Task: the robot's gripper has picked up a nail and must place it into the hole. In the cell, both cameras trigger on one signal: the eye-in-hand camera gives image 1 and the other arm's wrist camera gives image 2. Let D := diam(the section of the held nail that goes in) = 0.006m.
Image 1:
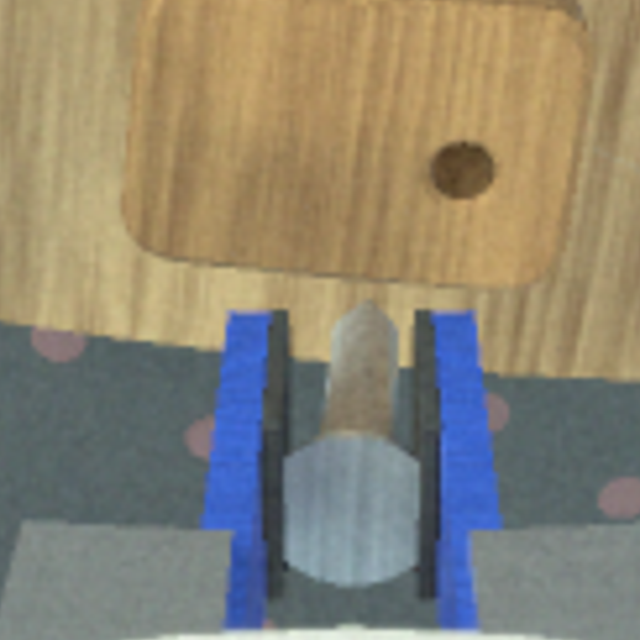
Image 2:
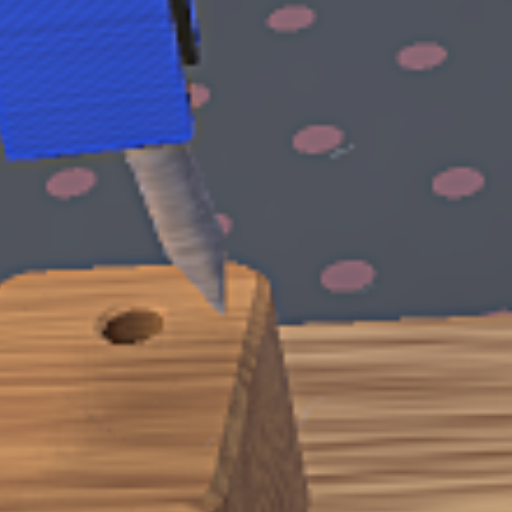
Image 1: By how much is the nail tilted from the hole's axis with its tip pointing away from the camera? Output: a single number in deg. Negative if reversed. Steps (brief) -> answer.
Tip at (368, 302)
30 mm back along its center line: (357, 436)
If it were straight, that would be at (371, 480)
The difference has a component of 42.4 px nearer to the camera
At about 9.69 px/mm, that's 42.4 / 9.69 = 4.4 mm
Its back end leans asin(4.4 / 30) = 8° that way, so its tip points further from the camera
Final answer: 8

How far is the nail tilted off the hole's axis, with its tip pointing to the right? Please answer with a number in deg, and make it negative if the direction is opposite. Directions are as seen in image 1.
2

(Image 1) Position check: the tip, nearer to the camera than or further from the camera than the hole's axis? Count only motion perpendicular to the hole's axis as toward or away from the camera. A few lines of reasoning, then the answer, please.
Image 1: tip at (368, 302), hole at (463, 175)
Image 2: tip at (222, 311), hole at (132, 321)
Let g be the gap along the axis, d the offset away from image 1's camera, and s the offset to the right in image 1
s ≈ -9.8 mm
In image 1 it looks 11.3 mm out along the axis: 0.45 g + 0.89 d + 0.05 s = 11.3
In image 2 it looks -1.0 mm out along the axis: 0.82 g - 0.06 d + 0.56 s = -1.0
Solving: g = 6.2 mm, d = 10.1 mm
Final answer: Further

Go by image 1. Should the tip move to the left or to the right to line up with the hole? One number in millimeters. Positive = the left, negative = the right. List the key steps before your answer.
Tip at (368, 302), hole at (463, 175)
Gap along the axis ≈ 6.3 mm
Pushed straight in, it lands at (367, 271)
Its miss has a component of 101.9 px to the left
Scale that way ≈ 10.38 px/mm
Offset = 101.9 / 10.38 = 9.8 mm
Final answer: -9.8
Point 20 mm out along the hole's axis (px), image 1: (476, 274)
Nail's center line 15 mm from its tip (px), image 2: (175, 194)
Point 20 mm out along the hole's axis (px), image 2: (96, 160)
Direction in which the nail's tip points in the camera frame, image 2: [0.23, 0.75, 0.61]
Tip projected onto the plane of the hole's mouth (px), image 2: (232, 361)
